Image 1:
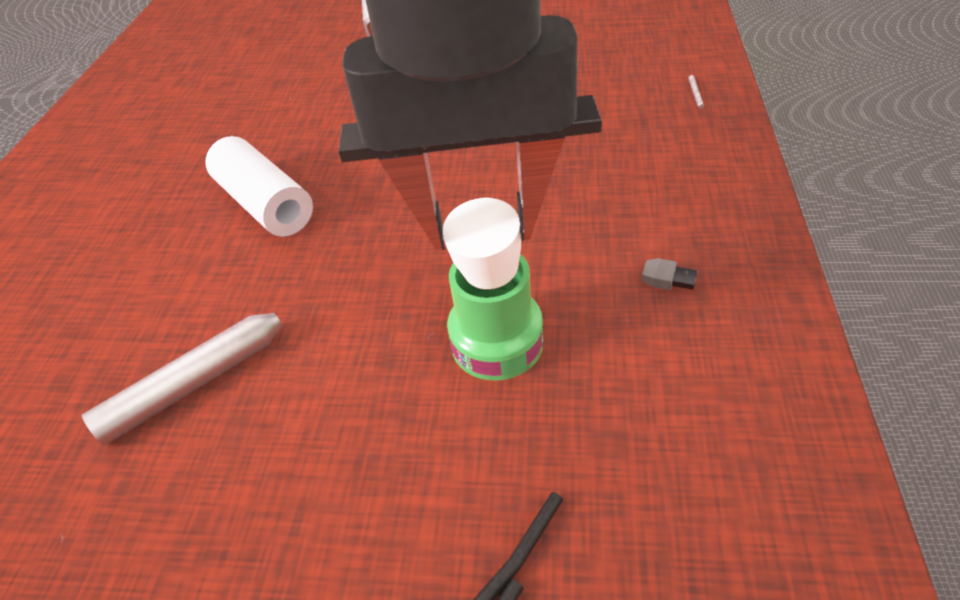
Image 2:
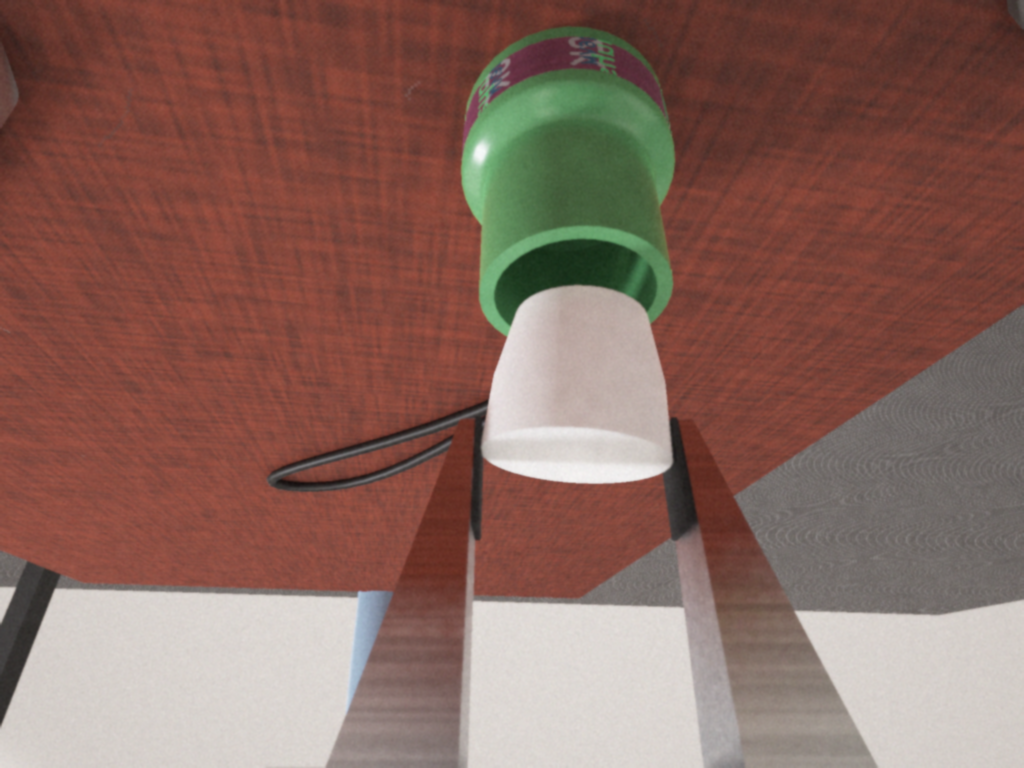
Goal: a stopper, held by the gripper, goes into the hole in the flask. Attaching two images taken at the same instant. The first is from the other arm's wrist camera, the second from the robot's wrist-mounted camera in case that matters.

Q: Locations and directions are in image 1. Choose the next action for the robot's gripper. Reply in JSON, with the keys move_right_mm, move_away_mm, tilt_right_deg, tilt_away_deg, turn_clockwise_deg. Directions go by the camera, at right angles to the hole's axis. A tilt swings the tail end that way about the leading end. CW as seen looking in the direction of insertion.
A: {"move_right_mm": -1.1, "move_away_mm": 1.3, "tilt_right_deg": 5, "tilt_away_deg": 7, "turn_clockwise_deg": 0}
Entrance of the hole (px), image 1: (489, 272)
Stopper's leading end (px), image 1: (490, 266)
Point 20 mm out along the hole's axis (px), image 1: (485, 242)
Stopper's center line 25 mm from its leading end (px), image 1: (482, 232)
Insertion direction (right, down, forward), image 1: [0.09, 0.67, 0.74]
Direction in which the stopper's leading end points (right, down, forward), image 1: [0.16, 0.56, 0.81]
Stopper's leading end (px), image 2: (580, 322)
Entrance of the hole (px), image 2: (574, 297)
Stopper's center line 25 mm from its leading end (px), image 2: (575, 439)
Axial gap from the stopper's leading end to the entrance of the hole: 5.3 mm
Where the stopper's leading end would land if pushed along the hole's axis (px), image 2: (579, 301)
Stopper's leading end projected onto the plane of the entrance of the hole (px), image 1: (491, 274)
